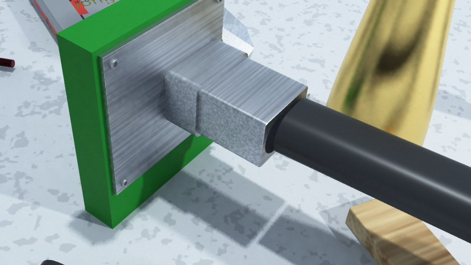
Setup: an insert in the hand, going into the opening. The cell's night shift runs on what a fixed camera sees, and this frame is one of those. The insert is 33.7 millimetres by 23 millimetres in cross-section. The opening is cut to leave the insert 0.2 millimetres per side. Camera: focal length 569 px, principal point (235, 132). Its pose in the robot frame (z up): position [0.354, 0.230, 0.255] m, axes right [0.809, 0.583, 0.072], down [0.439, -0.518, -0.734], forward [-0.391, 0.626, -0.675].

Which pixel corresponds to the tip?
(291, 124)
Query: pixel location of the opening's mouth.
(284, 126)
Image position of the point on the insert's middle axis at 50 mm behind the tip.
(385, 166)
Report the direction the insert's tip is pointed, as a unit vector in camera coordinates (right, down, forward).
[-0.83, -0.39, 0.40]
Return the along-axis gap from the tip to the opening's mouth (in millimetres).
2 mm
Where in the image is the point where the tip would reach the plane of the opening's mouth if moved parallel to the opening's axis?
(287, 122)
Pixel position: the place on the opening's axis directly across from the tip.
(288, 128)
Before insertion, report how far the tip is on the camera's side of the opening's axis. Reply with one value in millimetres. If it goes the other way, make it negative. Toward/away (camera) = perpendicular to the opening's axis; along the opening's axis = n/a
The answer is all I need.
-1
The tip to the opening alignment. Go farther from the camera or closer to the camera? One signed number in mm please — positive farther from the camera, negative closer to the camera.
-1
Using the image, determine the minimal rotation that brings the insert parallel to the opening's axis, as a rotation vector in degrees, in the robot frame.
[0, 2, -2]
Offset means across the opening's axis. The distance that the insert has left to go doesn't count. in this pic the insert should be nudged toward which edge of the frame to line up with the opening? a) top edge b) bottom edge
b
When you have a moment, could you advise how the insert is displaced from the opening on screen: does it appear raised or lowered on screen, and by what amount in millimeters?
Raised, 2 mm
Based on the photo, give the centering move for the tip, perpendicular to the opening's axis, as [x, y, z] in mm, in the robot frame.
[0.0, -2.7, -0.8]
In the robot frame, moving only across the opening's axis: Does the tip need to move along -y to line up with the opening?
Yes
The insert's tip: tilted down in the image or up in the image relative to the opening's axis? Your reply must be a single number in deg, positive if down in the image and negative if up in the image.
3
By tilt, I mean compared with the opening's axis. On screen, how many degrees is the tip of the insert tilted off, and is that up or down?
3°, down
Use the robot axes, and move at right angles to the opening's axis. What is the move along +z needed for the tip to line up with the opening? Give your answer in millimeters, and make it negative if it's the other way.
-1
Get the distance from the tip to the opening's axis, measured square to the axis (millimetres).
3 mm
